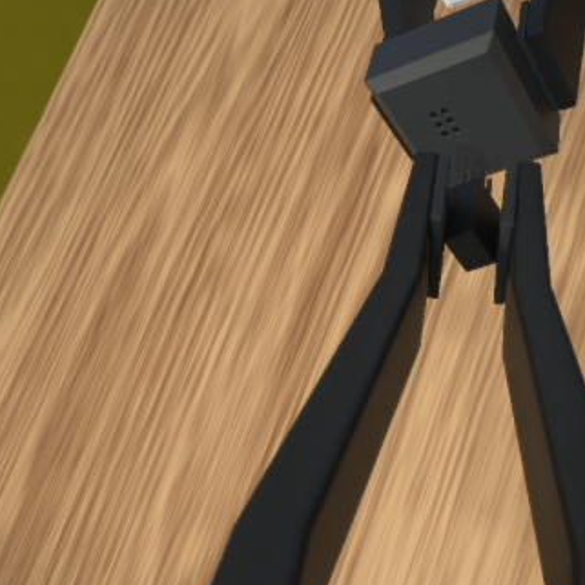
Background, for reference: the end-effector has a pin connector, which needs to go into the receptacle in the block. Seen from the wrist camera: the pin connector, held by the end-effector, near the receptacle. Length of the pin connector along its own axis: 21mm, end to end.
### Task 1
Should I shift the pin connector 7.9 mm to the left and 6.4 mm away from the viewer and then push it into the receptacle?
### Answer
Yes. It's already straight, so go ahead.
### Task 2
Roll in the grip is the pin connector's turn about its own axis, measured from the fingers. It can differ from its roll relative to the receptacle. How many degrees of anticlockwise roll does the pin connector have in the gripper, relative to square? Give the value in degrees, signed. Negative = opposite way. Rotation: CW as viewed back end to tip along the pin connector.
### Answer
32
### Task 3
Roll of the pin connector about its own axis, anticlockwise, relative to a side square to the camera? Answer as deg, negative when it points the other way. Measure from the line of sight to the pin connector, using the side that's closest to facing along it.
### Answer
32
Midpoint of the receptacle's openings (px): (444,123)
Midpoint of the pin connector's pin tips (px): (477,172)
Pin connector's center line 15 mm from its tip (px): (472,227)
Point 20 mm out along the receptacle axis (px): (432,186)
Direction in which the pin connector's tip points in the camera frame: [0.04, -0.74, 0.67]
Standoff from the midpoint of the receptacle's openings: 21.3 mm
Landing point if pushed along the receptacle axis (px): (487,104)
